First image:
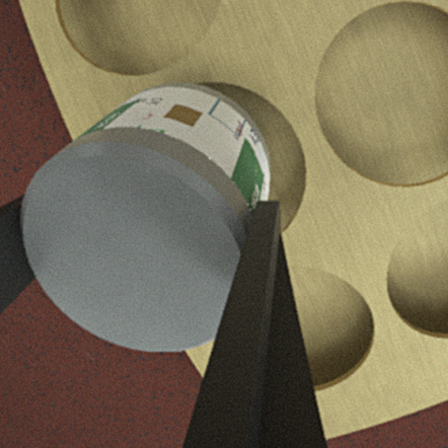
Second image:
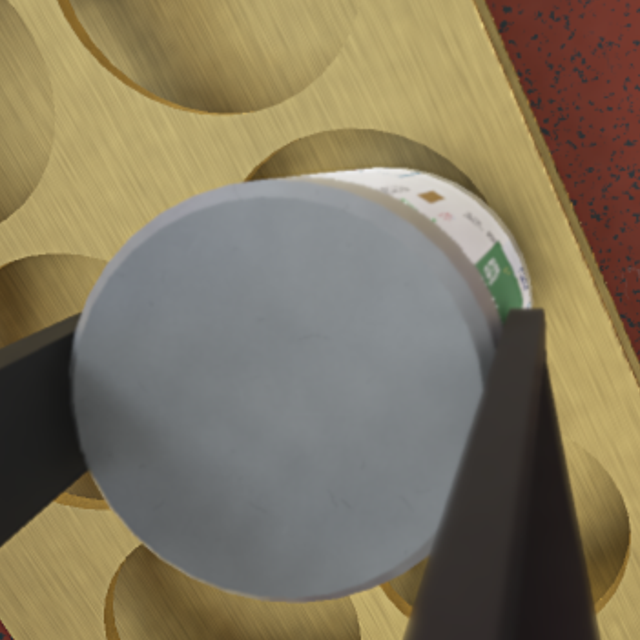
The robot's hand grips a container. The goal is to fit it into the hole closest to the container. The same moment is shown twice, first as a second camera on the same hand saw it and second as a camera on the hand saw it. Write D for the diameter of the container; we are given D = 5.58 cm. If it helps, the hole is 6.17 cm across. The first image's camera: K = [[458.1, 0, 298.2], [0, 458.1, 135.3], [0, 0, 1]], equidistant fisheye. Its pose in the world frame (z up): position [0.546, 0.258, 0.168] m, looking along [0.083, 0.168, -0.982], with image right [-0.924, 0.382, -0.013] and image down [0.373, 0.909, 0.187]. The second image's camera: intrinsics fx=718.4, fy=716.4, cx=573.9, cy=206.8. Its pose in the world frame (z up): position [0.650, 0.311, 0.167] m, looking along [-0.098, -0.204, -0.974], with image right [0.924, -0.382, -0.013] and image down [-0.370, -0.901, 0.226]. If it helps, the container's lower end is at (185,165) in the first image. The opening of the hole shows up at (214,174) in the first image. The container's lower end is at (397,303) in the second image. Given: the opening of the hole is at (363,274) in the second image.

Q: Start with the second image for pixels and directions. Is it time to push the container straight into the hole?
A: Not yet. Swing the container's back end 8° down in the image, pivoting on its leading end. Move the container 8 mm left and 4 mm up in the image. Then slide it straight in.
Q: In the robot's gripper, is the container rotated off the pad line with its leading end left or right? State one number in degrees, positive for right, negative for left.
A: 0
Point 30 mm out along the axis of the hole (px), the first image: (193,203)
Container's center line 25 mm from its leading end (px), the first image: (164,200)
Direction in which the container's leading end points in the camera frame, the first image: [0.01, -0.33, 0.95]
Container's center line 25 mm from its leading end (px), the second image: (358,335)
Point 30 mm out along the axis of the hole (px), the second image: (311,329)
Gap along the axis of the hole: 6 mm
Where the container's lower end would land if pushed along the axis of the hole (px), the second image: (404,293)
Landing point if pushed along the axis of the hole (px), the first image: (189,161)
